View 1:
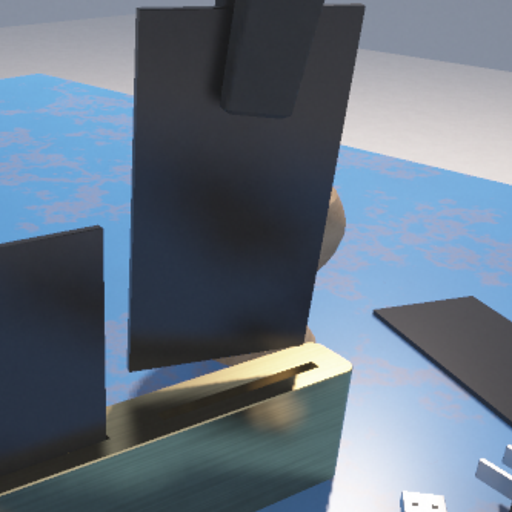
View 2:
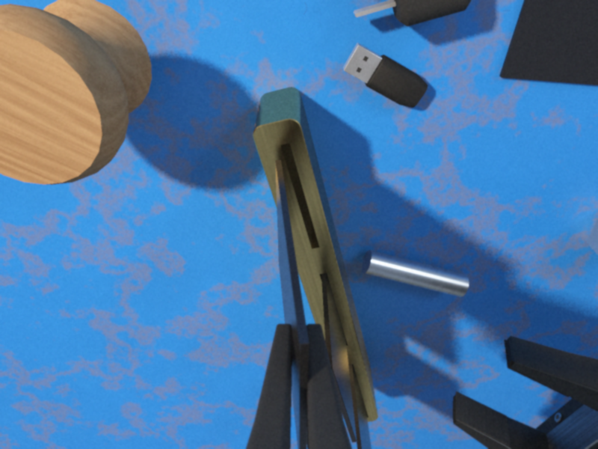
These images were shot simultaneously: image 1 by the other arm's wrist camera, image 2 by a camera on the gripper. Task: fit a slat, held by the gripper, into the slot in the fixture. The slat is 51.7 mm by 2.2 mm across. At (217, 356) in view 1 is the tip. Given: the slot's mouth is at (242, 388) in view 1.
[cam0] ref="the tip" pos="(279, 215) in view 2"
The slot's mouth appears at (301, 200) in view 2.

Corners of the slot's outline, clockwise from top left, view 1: (156, 413), (311, 361), (320, 366), (164, 420)
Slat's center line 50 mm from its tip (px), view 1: (235, 188)
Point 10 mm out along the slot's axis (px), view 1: (245, 357)
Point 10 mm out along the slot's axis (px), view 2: (301, 212)
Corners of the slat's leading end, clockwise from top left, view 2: (275, 160), (280, 159), (283, 262), (278, 262)
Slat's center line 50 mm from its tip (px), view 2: (289, 298)
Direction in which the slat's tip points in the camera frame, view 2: [-0.10, -0.57, 0.82]
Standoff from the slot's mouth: 5.7 mm
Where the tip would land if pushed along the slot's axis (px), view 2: (280, 208)
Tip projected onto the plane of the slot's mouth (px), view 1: (216, 374)
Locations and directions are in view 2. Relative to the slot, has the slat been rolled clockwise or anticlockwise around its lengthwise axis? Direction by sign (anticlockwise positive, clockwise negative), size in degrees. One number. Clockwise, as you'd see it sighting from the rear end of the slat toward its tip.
-14
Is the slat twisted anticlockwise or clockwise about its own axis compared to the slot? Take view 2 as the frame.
Clockwise
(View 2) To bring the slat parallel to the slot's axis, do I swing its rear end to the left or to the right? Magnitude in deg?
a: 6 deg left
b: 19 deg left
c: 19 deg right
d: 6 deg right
a
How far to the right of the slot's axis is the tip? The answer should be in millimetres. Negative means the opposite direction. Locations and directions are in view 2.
-9.1
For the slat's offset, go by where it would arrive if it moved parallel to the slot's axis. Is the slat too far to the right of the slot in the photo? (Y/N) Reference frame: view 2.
N
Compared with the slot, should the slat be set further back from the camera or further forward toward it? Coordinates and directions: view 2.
Further forward
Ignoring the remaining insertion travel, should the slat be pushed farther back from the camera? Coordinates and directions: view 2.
No.
